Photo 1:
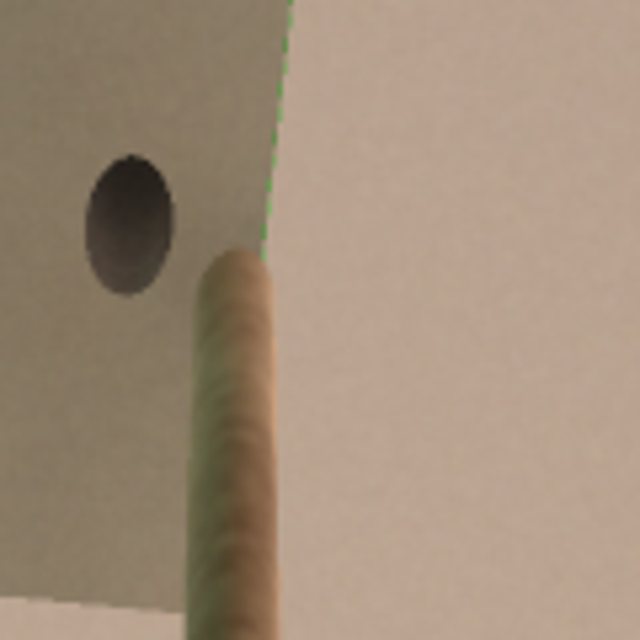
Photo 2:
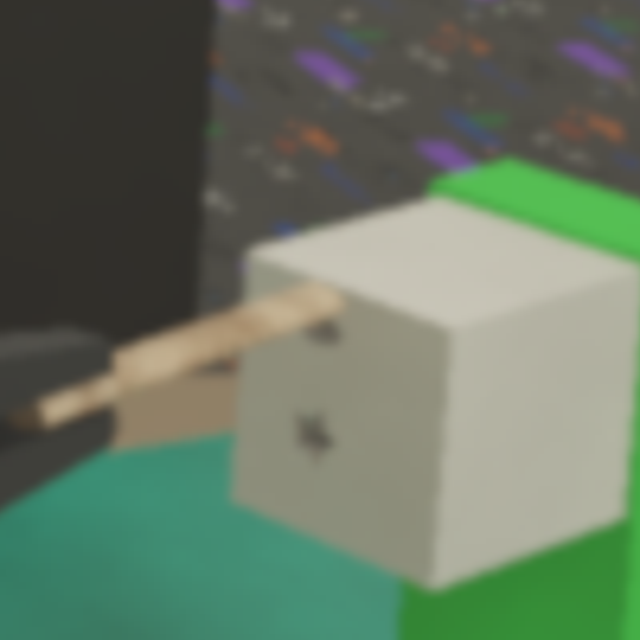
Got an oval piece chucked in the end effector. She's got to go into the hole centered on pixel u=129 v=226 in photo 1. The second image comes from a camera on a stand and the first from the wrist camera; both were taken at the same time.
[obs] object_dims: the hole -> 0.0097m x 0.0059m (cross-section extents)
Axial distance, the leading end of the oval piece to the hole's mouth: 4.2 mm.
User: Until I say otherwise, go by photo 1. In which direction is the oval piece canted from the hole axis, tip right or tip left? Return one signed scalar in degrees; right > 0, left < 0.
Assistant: -1
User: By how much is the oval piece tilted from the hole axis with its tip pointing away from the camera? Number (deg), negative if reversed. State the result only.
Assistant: -7
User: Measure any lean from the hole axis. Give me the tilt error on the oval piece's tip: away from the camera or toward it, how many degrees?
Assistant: Toward the camera, 7°
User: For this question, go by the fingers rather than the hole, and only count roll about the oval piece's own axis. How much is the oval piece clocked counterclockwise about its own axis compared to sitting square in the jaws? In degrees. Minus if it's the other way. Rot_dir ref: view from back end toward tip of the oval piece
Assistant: -8
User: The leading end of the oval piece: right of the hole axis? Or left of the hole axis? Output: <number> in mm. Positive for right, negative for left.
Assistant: 7
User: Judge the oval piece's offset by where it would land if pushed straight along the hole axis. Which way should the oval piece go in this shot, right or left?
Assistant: It should go left.
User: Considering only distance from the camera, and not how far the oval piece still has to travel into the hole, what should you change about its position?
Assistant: Move it closer to the camera
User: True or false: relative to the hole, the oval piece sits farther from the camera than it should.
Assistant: True
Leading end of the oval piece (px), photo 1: [233, 311]
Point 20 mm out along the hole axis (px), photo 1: [117, 347]
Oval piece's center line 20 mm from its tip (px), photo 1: [232, 474]
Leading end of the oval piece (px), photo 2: [321, 299]
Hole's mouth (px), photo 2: [320, 328]
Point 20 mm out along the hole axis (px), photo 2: [242, 352]
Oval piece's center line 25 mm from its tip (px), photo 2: [236, 331]
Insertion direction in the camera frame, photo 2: [0.79, -0.11, 0.61]
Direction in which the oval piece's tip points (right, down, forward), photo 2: [0.71, -0.11, 0.70]
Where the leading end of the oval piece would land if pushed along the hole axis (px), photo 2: [338, 294]
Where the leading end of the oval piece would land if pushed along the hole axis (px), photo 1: [234, 287]
